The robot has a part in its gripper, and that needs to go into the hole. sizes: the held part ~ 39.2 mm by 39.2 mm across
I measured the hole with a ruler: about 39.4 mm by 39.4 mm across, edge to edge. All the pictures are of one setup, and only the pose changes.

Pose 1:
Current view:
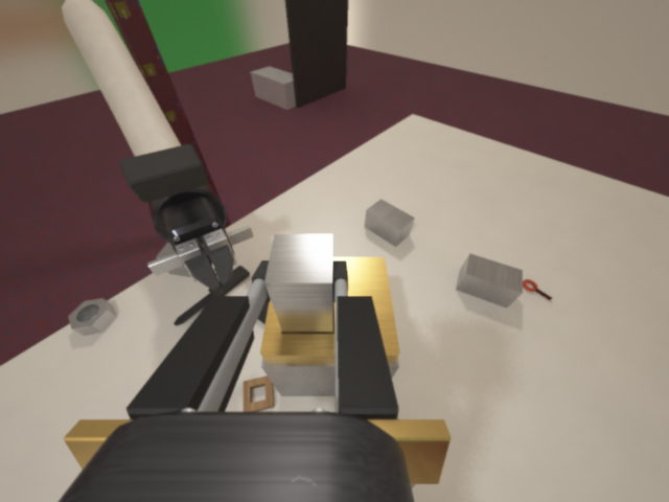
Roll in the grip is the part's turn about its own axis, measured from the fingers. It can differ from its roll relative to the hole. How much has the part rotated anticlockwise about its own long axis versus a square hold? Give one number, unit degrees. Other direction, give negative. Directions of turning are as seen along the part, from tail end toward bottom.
0.0
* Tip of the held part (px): (309, 308)
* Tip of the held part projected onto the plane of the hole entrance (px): (309, 309)
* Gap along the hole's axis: 2.2 mm

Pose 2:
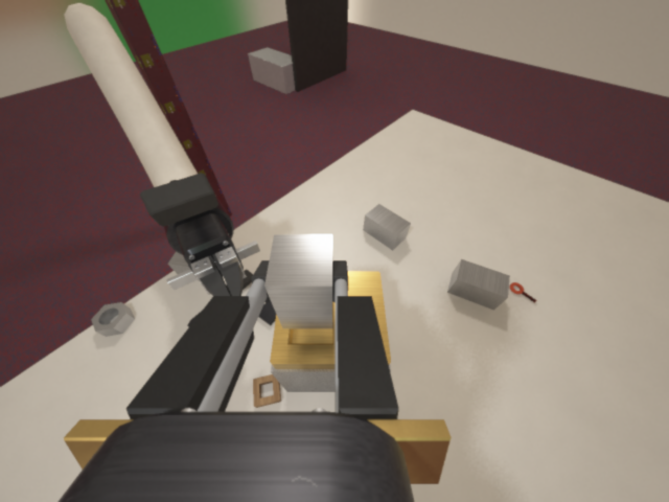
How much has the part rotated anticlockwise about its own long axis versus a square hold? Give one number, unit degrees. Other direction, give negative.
0.0
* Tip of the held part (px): (309, 305)
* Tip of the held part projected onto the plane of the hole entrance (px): (312, 321)
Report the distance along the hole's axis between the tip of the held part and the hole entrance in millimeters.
Can't tell exactly from this far: probably 28 to 54 mm. A closer look would help.

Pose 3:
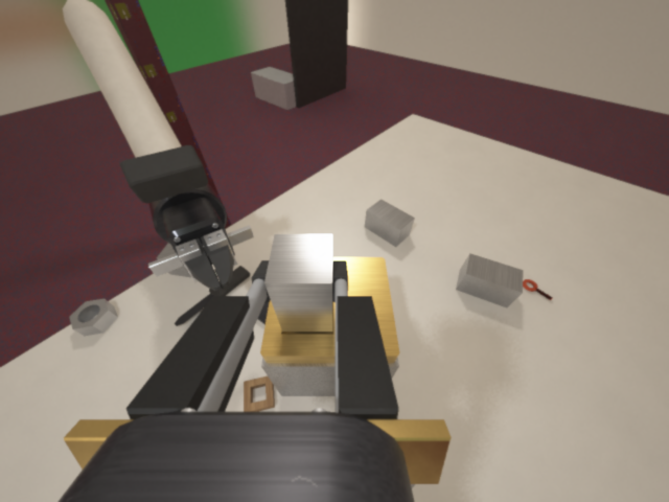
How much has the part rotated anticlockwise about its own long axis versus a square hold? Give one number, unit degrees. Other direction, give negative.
0.0
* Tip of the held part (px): (309, 308)
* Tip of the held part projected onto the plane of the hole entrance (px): (309, 310)
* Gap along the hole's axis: 2.9 mm

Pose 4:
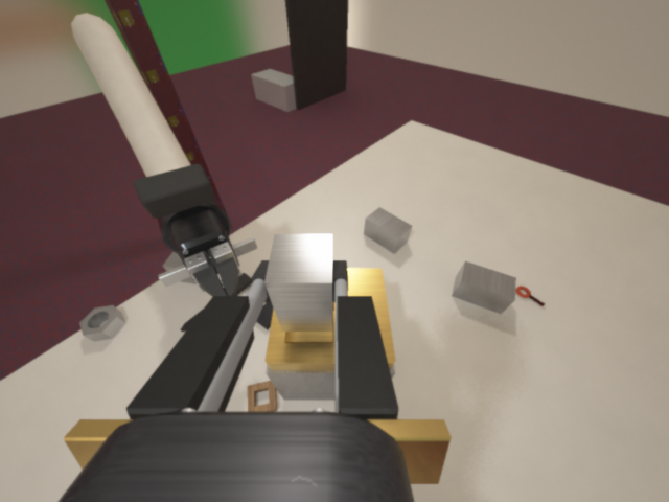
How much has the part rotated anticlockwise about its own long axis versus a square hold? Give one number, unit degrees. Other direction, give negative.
0.0
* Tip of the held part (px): (309, 308)
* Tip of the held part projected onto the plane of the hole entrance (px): (310, 319)
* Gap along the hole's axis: 20.2 mm

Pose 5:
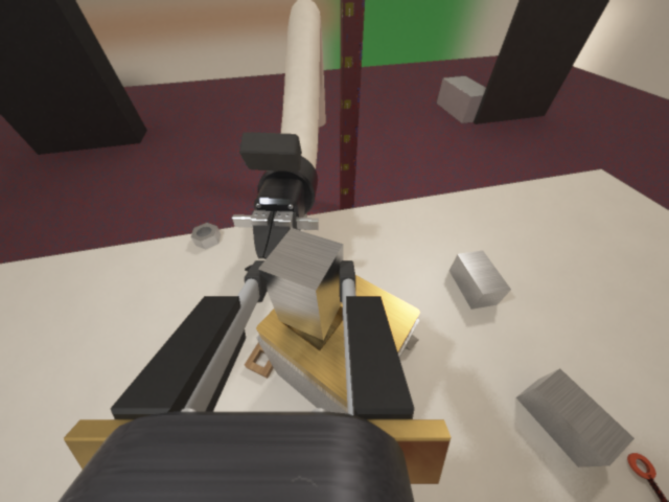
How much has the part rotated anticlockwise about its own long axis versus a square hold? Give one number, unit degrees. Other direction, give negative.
-24.5
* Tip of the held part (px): (312, 309)
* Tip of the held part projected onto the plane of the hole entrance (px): (313, 315)
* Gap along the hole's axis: 9.6 mm
